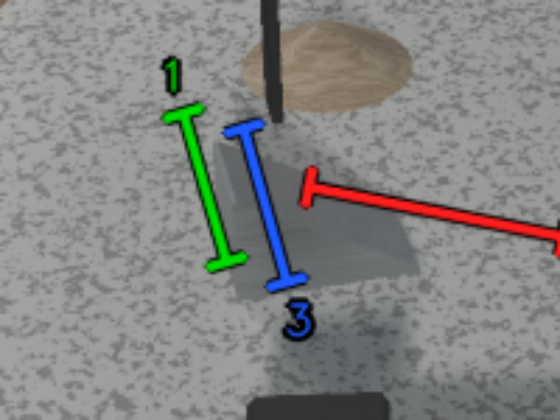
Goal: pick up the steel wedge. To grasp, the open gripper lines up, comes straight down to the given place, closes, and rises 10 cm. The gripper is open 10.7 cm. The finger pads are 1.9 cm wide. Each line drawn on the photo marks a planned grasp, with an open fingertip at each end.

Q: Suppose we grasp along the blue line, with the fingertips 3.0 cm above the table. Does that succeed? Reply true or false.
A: true
